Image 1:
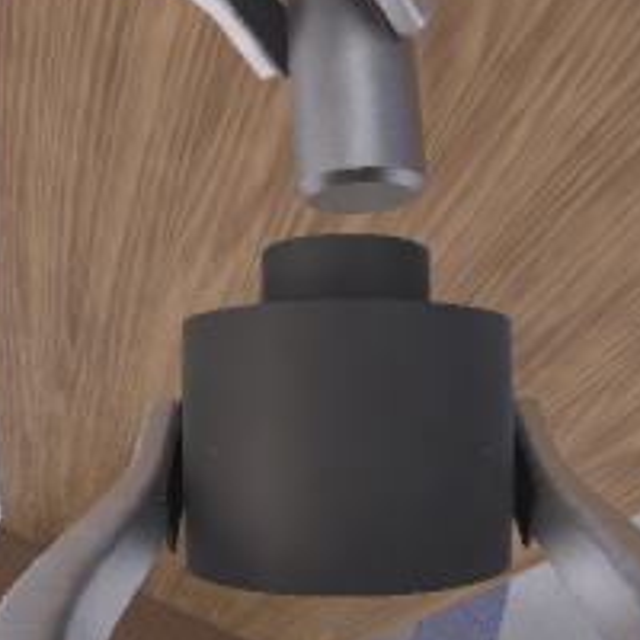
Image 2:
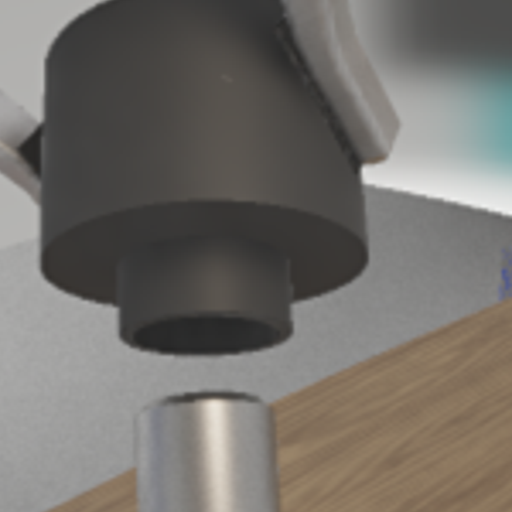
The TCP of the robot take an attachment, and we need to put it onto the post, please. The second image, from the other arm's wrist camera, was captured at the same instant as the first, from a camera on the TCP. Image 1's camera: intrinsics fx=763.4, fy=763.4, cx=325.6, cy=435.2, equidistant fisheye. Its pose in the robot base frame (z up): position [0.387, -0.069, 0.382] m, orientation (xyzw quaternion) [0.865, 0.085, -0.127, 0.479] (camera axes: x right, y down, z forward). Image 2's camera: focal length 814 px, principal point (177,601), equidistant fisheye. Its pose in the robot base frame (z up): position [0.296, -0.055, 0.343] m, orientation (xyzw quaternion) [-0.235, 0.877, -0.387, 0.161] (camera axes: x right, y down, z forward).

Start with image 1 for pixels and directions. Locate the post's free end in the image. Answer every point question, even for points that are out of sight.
(362,199)
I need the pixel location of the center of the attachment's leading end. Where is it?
(345,253)
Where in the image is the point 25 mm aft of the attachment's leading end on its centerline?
(347,400)
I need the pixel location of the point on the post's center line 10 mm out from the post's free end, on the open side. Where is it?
(365,253)
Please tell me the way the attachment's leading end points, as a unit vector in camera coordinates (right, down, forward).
[-0.01, -1.00, -0.02]
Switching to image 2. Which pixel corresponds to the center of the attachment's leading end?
(205,336)
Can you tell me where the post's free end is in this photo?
(203,404)
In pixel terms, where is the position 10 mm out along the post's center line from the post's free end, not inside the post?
(200,347)
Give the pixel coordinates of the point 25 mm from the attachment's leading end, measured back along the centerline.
(201,200)
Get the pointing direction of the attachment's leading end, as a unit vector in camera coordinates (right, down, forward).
[0.02, 1.00, 0.06]
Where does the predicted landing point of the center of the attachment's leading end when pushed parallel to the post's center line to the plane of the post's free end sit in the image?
(209,398)
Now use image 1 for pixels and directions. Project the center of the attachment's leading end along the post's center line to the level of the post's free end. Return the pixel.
(342,194)
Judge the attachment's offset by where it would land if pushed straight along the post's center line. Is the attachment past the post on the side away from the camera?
No
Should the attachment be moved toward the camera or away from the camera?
away from the camera
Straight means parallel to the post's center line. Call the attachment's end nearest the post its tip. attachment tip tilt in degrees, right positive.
3
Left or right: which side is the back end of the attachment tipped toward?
Left
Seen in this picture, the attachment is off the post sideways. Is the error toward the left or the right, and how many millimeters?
Toward the left, 3.4 mm
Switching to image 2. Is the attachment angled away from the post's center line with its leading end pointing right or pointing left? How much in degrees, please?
2° left
